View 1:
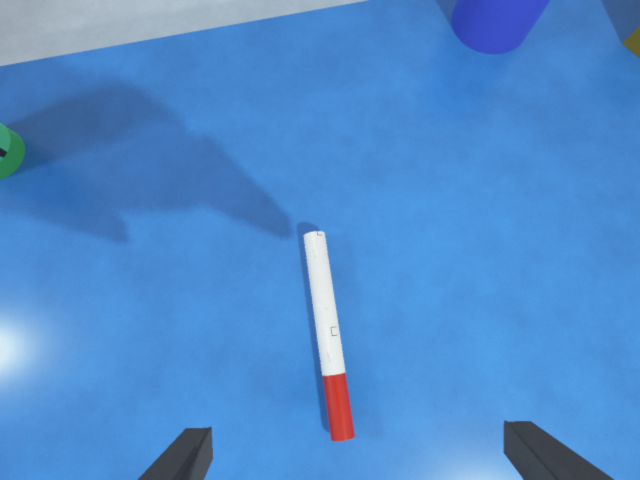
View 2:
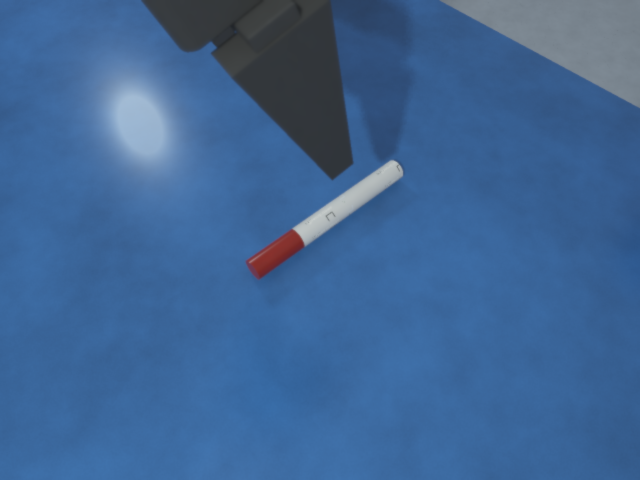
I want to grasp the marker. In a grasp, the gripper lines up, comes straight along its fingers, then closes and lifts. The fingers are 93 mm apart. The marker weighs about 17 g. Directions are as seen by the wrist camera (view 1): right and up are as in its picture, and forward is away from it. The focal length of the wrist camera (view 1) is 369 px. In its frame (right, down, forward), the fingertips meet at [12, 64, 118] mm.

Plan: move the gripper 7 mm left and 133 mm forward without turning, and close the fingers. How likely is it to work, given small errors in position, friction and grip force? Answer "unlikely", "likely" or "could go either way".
unlikely

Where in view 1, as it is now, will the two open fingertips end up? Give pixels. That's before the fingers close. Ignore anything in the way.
[258, 334] and [395, 331]

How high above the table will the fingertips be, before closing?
17 mm

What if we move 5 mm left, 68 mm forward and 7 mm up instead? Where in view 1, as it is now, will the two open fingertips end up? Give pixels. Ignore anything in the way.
[241, 354] and [426, 350]

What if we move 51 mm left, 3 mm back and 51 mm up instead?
[48, 285] and [345, 279]

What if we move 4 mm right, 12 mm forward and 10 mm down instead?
[235, 452] and [498, 446]
